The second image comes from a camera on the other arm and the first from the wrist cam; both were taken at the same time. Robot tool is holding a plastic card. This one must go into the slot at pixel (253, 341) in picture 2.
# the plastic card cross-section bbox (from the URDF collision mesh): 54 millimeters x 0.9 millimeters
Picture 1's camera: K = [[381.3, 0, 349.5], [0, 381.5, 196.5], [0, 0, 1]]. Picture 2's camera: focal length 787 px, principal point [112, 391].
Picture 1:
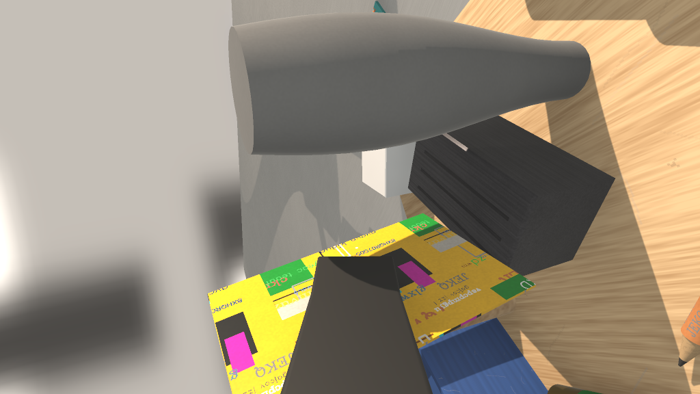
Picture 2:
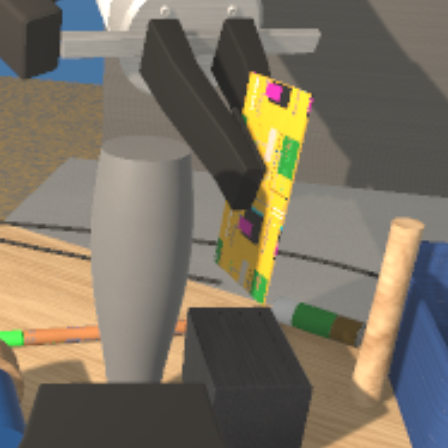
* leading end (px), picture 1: [470, 243]
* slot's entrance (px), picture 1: [455, 200]
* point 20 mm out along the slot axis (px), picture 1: [415, 208]
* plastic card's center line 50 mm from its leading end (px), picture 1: [342, 299]
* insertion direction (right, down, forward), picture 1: [0.92, -0.17, 0.37]
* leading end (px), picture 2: [237, 282]
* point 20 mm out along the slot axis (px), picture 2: [259, 300]
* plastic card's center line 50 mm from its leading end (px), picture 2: [260, 172]
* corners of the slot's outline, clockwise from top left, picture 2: [238, 312], [241, 312], [269, 373], [265, 373]
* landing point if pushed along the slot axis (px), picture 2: [233, 311]
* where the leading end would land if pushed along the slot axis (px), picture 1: [503, 234]
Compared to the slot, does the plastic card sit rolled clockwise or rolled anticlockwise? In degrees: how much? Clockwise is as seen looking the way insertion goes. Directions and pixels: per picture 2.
anticlockwise, 11°
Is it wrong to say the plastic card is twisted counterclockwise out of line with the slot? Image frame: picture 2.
No
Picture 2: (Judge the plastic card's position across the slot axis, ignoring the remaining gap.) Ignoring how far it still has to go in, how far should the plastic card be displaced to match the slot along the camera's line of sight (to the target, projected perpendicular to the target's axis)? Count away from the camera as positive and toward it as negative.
-26 mm
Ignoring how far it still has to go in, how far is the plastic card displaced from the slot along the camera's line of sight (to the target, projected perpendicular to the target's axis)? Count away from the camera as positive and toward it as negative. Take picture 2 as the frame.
+26 mm
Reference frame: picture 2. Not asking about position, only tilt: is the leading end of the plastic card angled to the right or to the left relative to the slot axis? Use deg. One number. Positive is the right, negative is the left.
-4
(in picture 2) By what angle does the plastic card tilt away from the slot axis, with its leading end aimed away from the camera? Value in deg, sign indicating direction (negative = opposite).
-6
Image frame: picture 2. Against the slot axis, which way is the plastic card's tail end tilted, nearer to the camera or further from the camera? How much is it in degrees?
further, 6°
